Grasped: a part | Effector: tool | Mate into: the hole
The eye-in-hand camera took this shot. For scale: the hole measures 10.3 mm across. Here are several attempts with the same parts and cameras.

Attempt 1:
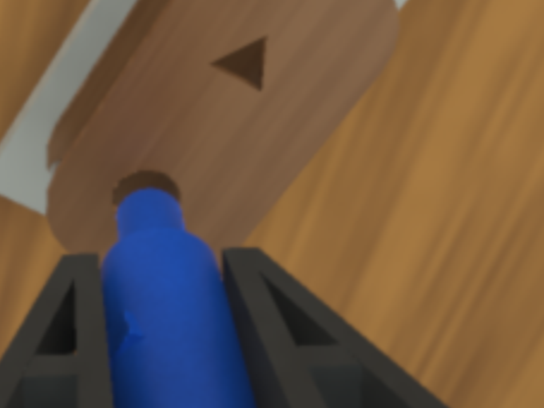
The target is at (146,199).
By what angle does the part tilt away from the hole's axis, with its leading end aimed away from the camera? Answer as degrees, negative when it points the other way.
0
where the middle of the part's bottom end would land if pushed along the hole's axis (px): (146,199)

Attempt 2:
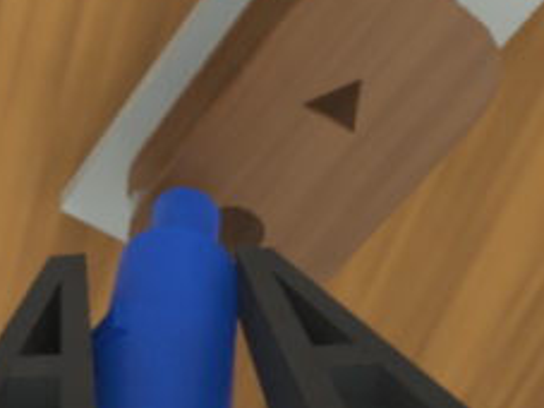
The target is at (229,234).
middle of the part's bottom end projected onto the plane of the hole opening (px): (185,204)

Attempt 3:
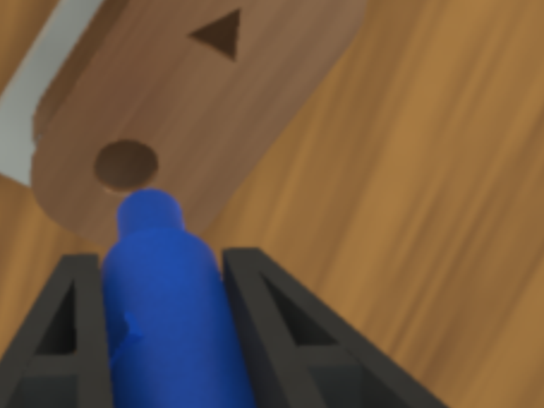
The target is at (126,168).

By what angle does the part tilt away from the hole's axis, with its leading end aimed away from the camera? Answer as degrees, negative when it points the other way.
0
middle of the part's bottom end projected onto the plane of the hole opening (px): (142,176)

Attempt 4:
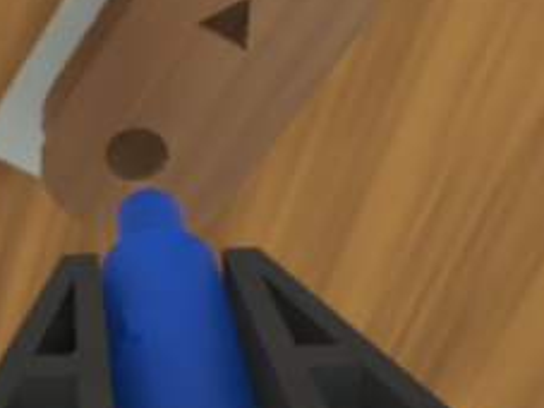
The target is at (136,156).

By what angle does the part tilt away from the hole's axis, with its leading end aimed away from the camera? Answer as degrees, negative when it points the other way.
0
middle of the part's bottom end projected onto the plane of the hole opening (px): (141,172)

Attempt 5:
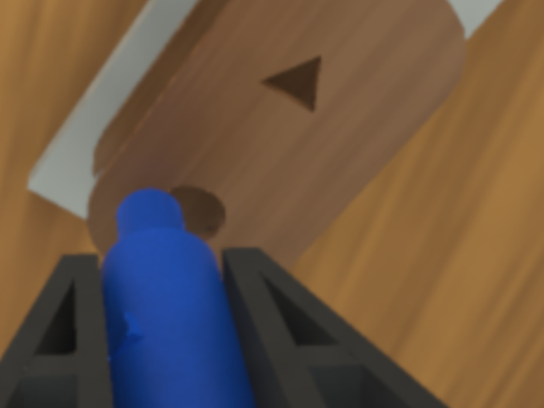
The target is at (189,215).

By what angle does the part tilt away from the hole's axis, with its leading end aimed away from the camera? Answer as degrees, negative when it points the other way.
0
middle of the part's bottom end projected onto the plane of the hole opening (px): (148,211)

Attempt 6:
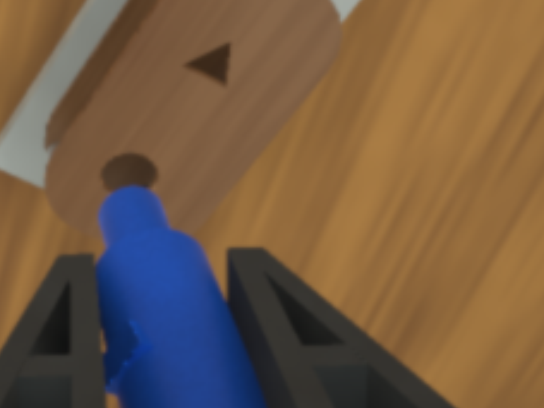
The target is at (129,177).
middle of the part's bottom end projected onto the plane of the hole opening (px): (117,121)

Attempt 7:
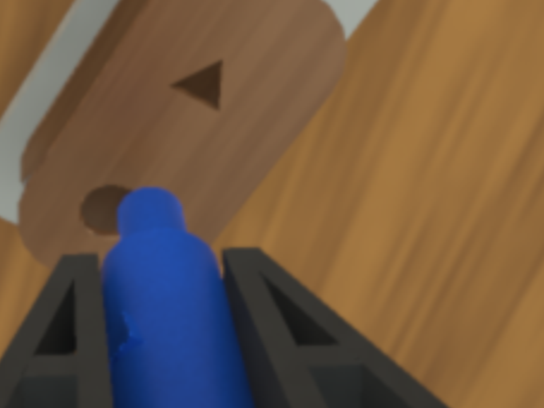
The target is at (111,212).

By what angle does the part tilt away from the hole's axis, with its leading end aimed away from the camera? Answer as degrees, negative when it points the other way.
-2
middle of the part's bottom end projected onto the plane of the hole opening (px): (143,177)

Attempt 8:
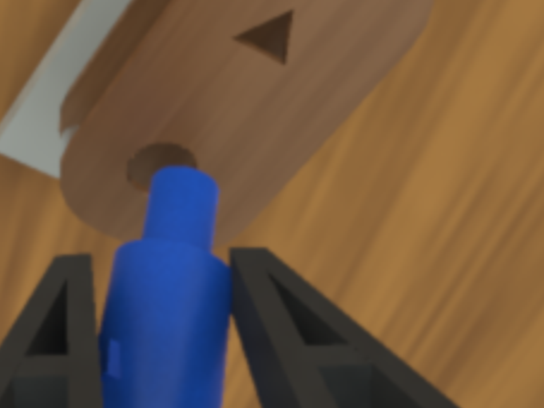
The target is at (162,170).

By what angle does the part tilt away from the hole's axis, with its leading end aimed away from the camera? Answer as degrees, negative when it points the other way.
-16
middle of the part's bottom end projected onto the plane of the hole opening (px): (181,165)
